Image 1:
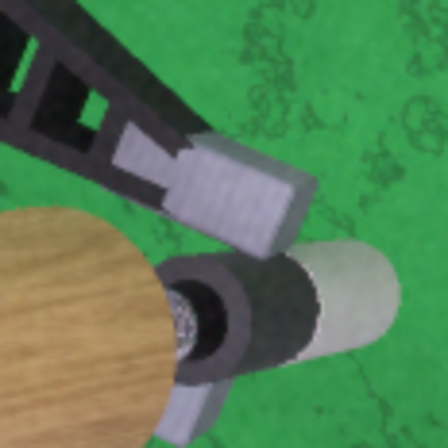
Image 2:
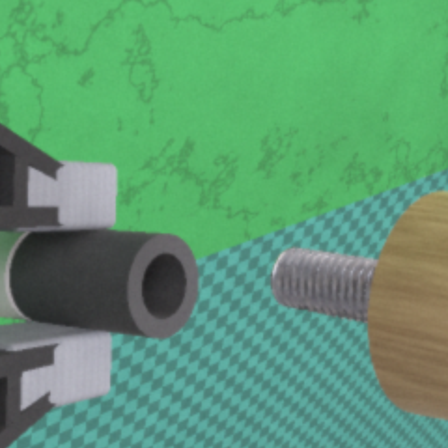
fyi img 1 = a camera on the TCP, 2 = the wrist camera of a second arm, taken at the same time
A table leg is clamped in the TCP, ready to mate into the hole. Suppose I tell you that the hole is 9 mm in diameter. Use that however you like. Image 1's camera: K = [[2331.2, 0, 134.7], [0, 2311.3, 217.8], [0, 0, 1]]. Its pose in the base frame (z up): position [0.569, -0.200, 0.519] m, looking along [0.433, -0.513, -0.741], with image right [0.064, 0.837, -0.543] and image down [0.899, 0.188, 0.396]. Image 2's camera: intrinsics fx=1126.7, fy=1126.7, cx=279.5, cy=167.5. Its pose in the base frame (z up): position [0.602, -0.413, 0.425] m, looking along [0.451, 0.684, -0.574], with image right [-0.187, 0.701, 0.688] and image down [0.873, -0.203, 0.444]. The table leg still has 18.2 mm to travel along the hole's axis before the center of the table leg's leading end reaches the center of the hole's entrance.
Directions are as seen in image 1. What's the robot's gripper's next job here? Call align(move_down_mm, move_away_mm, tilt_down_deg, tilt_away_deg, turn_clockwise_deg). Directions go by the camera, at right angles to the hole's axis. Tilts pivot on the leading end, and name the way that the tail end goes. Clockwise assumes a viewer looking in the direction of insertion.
align(-0.1, 4.4, 0, -6, 0)

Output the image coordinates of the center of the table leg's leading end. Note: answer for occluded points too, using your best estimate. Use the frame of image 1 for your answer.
(164, 326)

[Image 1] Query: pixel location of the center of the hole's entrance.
(189, 320)

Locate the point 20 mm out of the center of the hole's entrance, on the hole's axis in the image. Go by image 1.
(117, 332)

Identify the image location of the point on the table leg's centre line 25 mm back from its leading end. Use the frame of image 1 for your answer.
(36, 348)

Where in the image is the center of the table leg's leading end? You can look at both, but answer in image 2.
(289, 276)

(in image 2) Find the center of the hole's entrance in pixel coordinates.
(164, 286)

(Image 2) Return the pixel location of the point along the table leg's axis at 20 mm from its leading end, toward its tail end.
(417, 299)

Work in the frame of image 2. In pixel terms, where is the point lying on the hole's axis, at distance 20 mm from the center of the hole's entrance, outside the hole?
(283, 298)

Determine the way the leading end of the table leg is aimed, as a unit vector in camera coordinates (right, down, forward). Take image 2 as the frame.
[-0.75, -0.07, 0.66]

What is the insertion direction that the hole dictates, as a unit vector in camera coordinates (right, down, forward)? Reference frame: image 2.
[-0.81, -0.01, 0.59]

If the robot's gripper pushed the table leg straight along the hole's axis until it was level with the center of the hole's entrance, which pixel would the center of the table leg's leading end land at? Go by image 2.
(183, 267)

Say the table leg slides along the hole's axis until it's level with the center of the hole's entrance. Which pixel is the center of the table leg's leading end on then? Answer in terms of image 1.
(227, 315)

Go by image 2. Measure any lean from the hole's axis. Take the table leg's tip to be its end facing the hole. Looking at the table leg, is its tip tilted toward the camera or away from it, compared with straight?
away

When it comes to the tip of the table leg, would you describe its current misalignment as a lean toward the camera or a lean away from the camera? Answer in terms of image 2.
Away
